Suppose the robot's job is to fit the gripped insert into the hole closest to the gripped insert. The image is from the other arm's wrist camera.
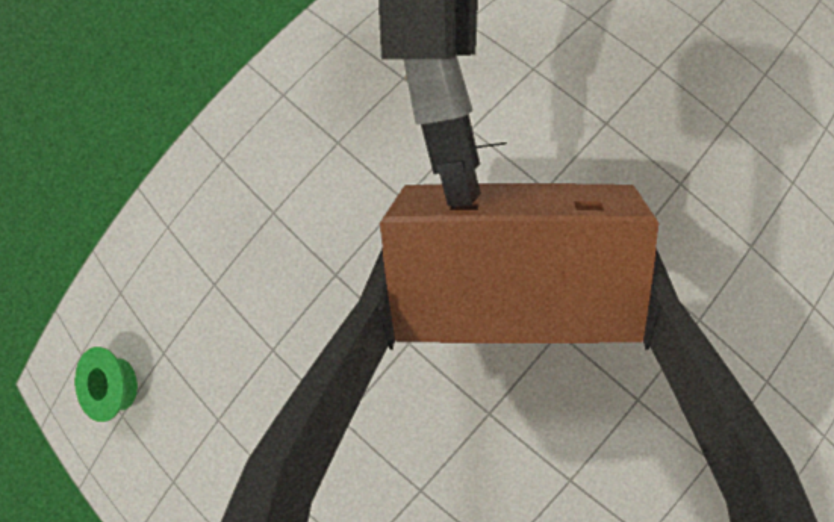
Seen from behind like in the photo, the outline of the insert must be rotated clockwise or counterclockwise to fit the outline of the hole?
counterclockwise
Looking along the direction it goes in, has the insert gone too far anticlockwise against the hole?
No
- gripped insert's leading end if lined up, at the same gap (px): [464, 200]
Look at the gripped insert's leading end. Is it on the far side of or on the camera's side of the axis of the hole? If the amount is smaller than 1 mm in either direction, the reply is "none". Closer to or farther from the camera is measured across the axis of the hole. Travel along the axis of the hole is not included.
none
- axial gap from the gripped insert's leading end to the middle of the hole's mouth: 1 mm
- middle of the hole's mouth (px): [465, 205]
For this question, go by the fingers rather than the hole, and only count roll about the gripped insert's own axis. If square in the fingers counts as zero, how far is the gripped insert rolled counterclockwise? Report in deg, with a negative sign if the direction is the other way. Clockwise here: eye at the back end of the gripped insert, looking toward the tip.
0
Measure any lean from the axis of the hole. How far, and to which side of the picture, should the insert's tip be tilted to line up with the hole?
11° to the left
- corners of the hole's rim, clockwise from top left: [452, 201], [480, 200], [477, 210], [449, 210]
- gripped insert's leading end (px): [464, 200]
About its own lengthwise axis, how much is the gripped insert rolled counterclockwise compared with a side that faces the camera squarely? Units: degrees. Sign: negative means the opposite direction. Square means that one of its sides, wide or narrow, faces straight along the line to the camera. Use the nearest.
-26
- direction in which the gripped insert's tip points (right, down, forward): [0.19, 0.86, 0.47]
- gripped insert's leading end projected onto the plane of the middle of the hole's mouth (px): [464, 205]
